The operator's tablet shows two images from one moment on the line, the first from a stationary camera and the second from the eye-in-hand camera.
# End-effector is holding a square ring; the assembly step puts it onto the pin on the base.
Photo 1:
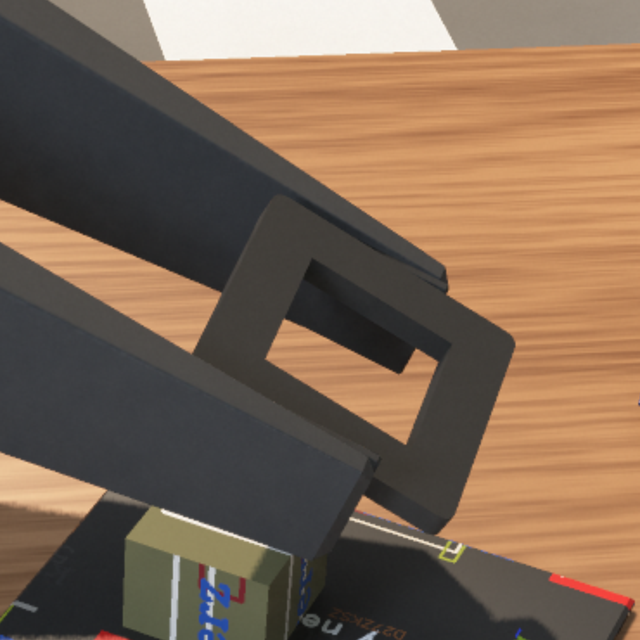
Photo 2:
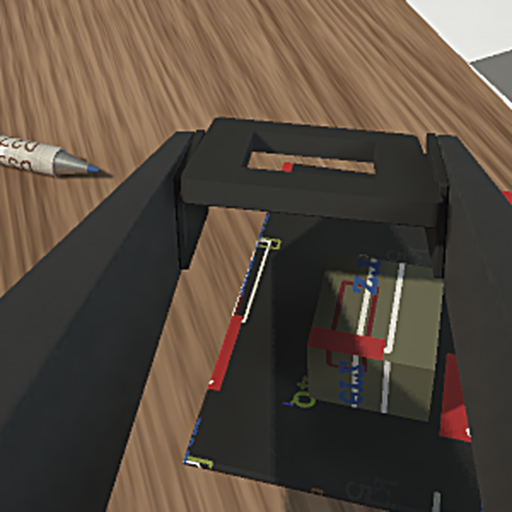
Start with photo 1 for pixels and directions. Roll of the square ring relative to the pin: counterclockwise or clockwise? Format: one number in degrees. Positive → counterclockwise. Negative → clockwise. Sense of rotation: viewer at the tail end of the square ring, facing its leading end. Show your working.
Across its leading end, its midline runs from (221, 293) to (471, 445)
Matched to the pin, that would run from (230, 280) to (464, 459)
So it's rolled about 9° counterclockwise
Final answer: 9
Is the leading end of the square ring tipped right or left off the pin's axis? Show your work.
Leading end at (347, 369)
10 mm back along its center line: (380, 326)
If it were straight, that would be at (352, 311)
The difference has a component of 29.3 px right
At about 7.18 px/mm, that's 29.3 / 7.18 = 4.1 mm
Its tail end leans asin(4.1 / 10) = 24° that way, so its leading end points left
Final answer: Left
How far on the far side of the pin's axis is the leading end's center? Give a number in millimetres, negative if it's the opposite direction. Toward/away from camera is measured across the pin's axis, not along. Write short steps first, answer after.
Photo 1: leading end at (347, 369), pin at (229, 518)
Photo 2: leading end at (311, 176), pin at (378, 306)
Let g be the gap along the axis, d the offset away from photo 1's camera, and s the offset to the right in photo 1
s ≈ 15.1 mm
In photo 1 it looks 22.0 mm out along the axis: 0.78 g + 0.62 d - 0.01 s = 22.0
In photo 2 it looks -13.5 mm across the axis (right is positive): -0.96 d - 0.28 s = -13.5
Solving: g = 20.7 mm, d = 9.7 mm
Final answer: 9.7
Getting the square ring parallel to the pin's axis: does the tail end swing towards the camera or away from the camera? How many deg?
Away, 11°
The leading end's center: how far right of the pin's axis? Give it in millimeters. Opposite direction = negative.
15.1
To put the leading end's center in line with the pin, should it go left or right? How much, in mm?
Left, 15.1 mm
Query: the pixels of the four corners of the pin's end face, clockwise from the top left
(193, 454), (332, 498), (268, 586), (125, 538)
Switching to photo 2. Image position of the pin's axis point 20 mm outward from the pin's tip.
(382, 232)
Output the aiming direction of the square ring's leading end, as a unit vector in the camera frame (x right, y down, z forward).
[-0.07, 0.97, 0.22]
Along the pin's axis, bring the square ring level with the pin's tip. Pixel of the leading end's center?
(312, 251)
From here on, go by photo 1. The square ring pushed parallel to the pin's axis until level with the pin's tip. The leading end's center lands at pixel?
(336, 485)
